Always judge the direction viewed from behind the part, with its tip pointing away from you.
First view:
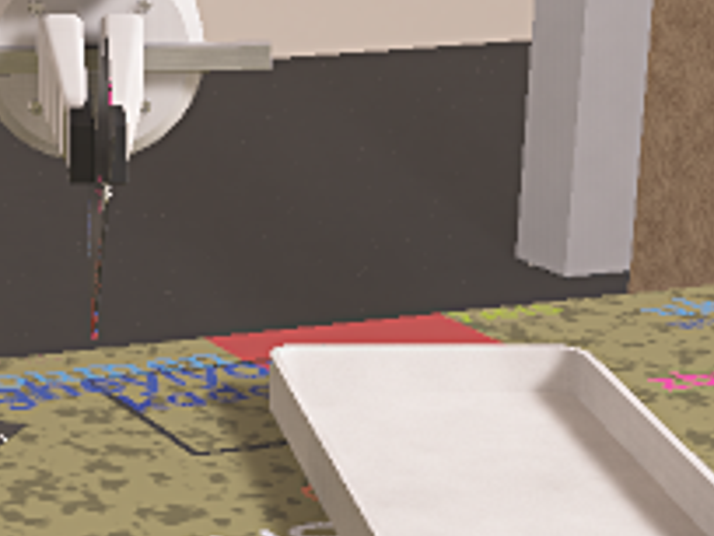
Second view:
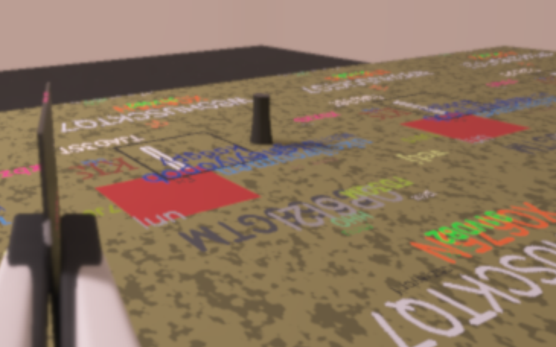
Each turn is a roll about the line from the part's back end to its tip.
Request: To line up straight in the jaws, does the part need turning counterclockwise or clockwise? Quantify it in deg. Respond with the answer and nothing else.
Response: 5° clockwise
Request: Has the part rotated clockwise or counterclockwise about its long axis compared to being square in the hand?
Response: counterclockwise
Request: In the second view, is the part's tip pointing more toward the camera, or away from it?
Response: away
